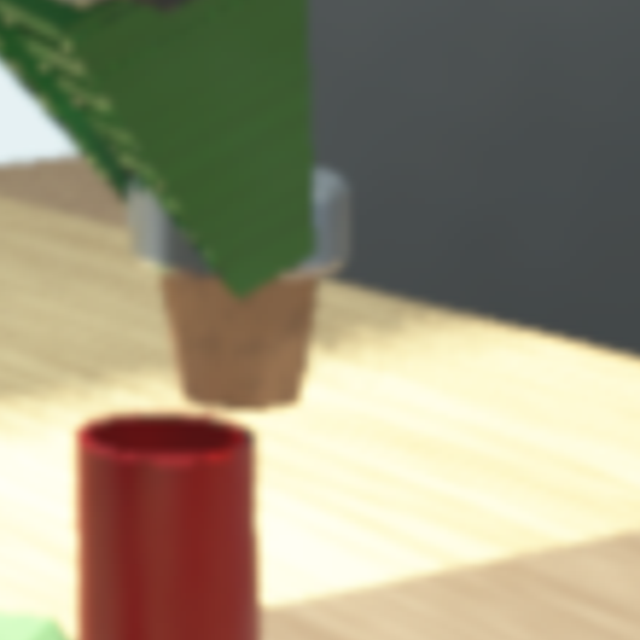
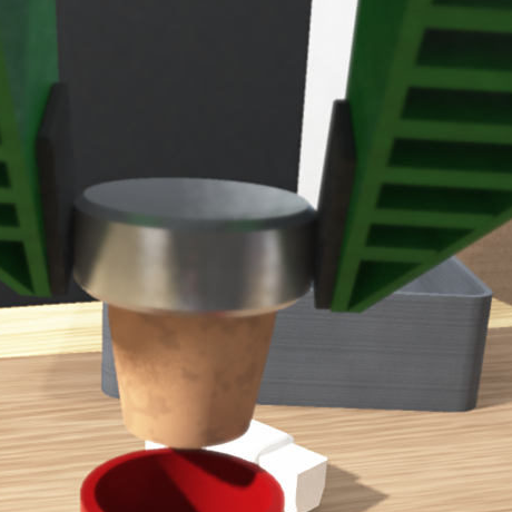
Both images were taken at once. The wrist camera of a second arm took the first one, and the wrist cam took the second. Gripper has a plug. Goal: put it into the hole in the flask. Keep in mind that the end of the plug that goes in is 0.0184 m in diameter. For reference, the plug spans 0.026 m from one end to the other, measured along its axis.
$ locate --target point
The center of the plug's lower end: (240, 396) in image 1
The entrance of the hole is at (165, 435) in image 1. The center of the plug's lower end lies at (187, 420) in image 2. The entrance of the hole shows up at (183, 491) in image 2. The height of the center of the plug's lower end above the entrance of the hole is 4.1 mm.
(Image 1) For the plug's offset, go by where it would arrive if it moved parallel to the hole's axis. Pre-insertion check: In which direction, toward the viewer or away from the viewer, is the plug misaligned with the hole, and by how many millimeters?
Away from the viewer, 2.7 mm
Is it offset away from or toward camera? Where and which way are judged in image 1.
Away
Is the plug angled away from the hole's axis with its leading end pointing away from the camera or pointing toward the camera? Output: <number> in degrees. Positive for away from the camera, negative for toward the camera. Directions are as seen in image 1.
0
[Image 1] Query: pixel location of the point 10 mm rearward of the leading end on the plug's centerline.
(239, 311)
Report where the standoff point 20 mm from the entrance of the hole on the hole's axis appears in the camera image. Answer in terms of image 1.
(163, 265)
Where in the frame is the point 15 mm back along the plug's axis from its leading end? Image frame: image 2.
(192, 295)
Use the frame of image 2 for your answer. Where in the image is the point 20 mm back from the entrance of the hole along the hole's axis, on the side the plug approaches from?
(190, 312)
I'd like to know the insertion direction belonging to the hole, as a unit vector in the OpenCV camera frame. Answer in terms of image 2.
[-0.05, 0.95, 0.31]
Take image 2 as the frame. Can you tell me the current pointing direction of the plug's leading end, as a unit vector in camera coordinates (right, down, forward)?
[-0.05, 0.95, 0.31]
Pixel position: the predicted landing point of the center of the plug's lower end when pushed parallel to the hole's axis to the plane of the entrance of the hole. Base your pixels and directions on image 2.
(186, 452)
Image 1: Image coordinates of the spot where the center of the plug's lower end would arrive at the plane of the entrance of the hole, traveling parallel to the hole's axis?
(241, 430)
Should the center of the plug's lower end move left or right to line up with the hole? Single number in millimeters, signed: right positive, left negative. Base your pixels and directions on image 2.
-0.1
